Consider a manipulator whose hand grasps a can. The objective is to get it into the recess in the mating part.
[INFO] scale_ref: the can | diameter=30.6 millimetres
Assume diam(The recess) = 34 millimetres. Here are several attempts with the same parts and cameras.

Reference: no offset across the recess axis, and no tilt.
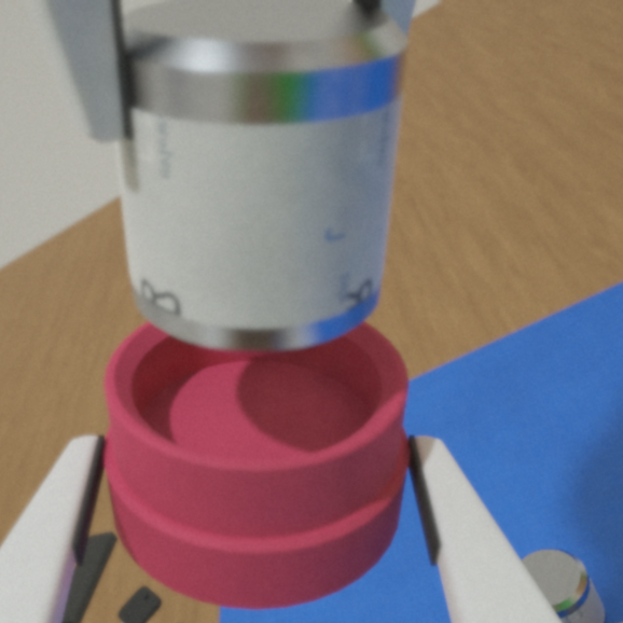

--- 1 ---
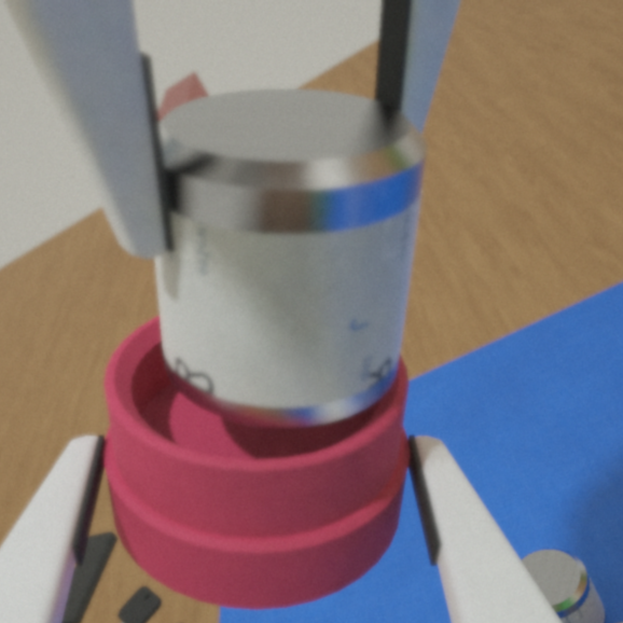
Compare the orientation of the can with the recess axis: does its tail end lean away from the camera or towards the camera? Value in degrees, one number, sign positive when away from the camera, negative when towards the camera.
0
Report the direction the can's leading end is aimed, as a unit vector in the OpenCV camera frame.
[0.00, 0.81, 0.59]

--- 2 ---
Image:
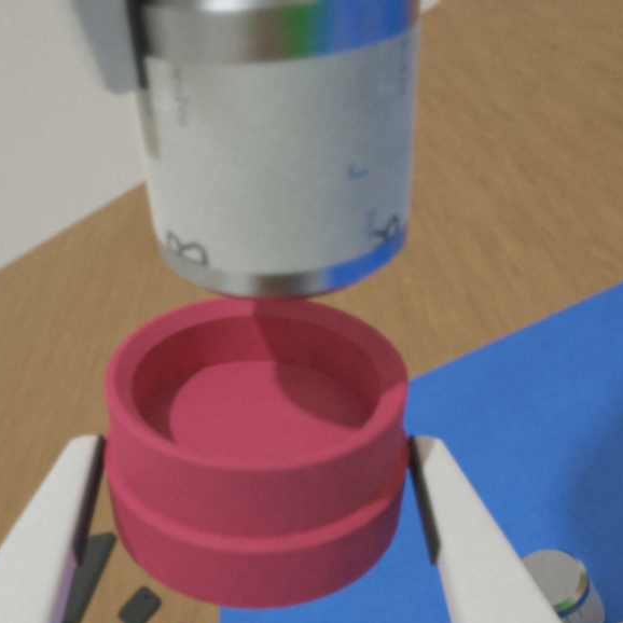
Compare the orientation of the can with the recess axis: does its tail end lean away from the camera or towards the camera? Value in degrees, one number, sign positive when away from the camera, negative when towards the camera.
-3
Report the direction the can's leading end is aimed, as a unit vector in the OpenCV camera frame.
[0.08, 0.77, 0.63]

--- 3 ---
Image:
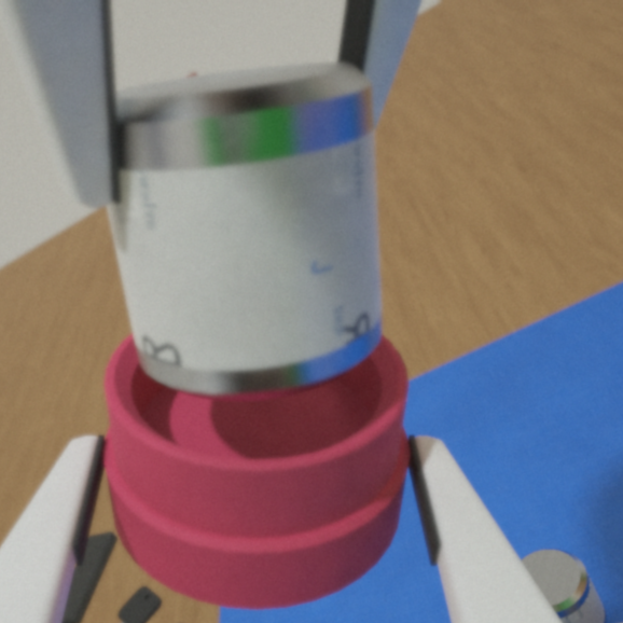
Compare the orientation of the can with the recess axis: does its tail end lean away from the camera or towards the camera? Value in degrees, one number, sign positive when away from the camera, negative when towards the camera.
+9
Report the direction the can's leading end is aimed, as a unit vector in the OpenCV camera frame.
[0.11, 0.89, 0.45]

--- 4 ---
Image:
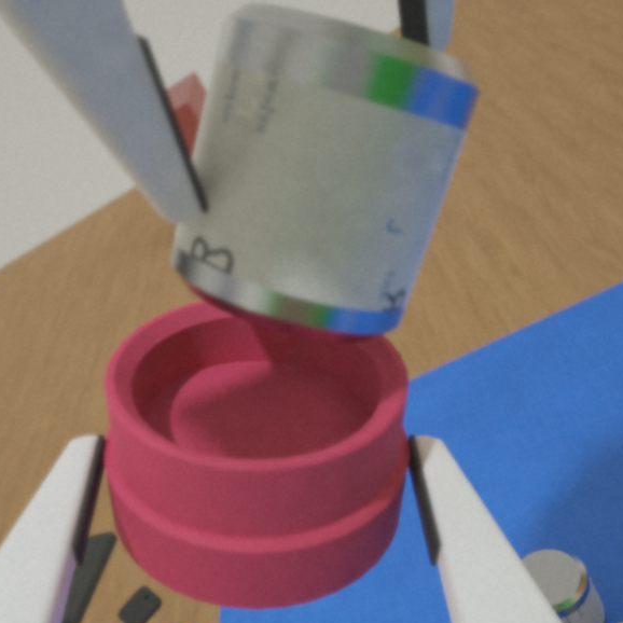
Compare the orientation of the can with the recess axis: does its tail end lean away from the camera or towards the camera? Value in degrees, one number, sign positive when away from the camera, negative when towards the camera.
+14
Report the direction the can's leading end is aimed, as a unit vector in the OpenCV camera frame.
[-0.26, 0.90, 0.36]

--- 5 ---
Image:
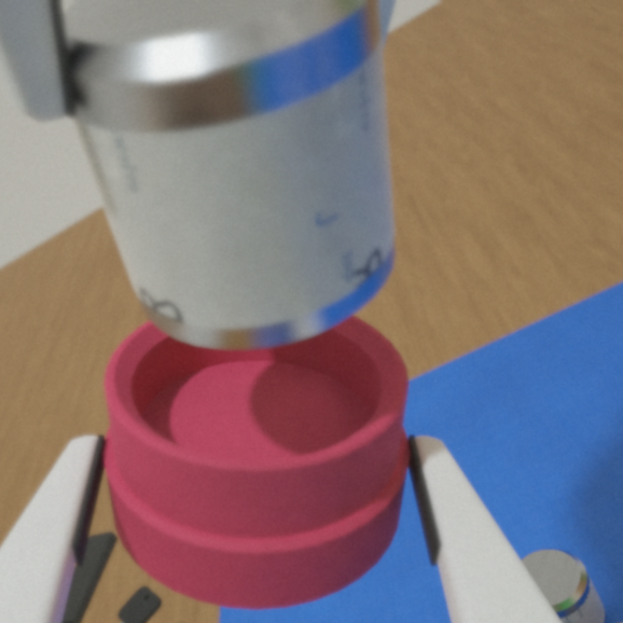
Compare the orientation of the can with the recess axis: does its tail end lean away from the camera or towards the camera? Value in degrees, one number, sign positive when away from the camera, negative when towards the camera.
-8
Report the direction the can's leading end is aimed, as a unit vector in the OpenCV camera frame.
[0.19, 0.71, 0.68]

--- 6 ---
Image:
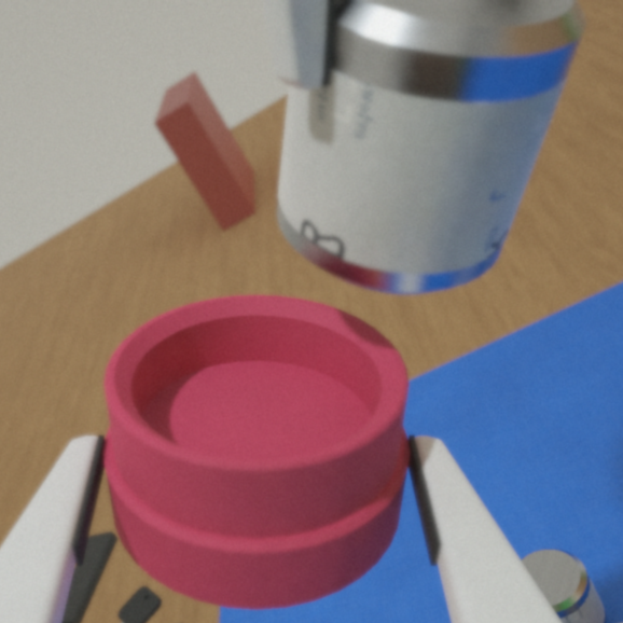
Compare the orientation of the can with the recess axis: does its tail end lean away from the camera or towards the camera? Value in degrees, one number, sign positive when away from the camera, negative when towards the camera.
-10
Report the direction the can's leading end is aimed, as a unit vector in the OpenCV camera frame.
[-0.07, 0.68, 0.73]

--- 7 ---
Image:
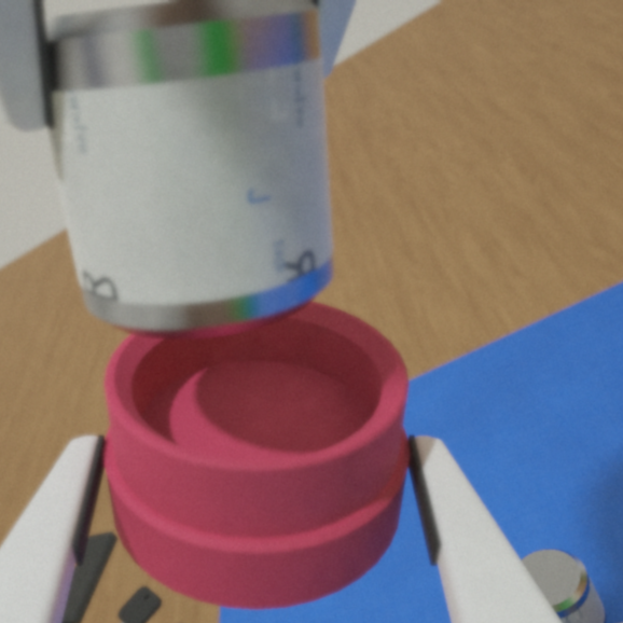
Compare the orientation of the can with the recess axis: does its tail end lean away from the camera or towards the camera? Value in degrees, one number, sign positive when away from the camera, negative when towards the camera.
+9
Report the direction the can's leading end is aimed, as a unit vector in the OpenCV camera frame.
[0.10, 0.89, 0.45]
